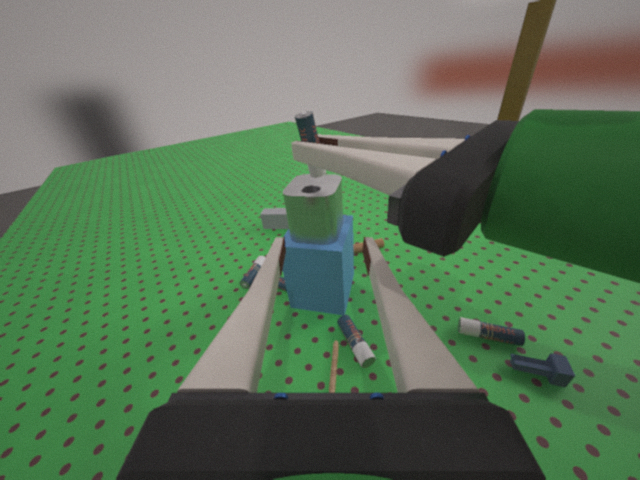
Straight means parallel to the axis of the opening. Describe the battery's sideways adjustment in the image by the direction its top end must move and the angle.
Right, 8°
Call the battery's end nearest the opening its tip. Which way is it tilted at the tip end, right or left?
right
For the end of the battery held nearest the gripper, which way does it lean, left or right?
left
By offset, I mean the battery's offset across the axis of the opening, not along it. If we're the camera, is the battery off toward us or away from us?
away from us
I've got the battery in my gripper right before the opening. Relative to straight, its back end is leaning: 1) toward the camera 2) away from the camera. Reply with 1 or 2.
1
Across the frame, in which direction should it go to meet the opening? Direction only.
left
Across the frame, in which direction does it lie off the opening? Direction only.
right
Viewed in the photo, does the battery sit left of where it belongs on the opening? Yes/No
No
